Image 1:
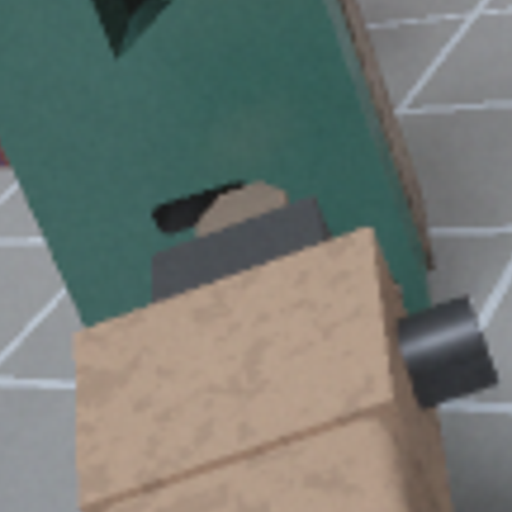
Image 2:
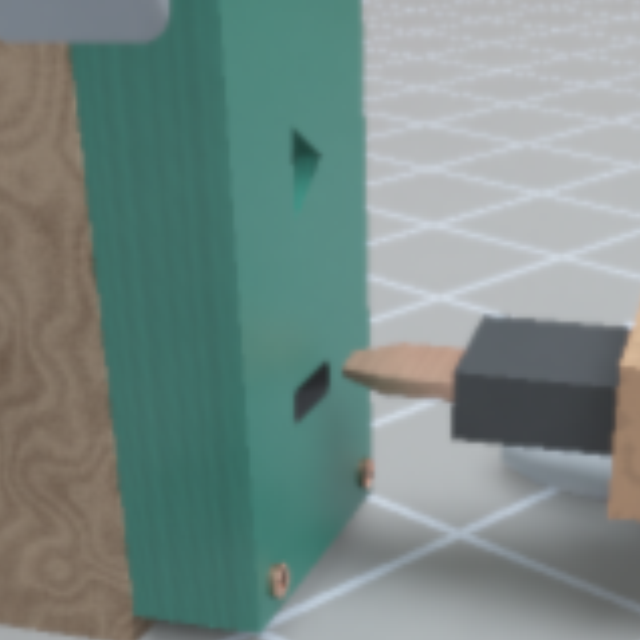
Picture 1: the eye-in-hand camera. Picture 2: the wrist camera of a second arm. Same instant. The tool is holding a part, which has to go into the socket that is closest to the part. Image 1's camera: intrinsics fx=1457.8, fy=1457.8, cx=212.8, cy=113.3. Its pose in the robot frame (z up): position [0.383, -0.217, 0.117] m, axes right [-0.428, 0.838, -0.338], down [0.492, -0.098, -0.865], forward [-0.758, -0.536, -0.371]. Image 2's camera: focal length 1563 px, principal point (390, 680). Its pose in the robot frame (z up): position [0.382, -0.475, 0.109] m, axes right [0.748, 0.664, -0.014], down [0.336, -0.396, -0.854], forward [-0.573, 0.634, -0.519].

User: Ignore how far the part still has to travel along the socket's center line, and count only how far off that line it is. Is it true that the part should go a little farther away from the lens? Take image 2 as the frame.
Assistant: No
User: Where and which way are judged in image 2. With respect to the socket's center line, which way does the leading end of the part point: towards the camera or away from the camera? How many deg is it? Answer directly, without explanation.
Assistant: 4 deg towards
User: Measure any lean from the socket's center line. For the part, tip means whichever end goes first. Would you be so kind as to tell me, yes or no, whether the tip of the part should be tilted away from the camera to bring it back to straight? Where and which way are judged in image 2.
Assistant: Yes
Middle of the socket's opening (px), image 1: (203, 208)
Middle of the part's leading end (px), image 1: (242, 193)
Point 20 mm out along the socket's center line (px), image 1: (194, 282)
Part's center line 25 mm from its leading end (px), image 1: (250, 288)
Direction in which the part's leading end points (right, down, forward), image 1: [-0.02, -0.41, 0.91]
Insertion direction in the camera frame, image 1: [0.05, -0.41, 0.91]
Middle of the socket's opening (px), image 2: (312, 391)
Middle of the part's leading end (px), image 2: (348, 364)
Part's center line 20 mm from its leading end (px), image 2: (488, 377)
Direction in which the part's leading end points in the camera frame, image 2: [-0.97, -0.13, 0.20]
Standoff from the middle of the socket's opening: 3.2 mm
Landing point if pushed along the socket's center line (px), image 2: (327, 362)
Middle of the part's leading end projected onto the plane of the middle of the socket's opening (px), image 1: (242, 182)
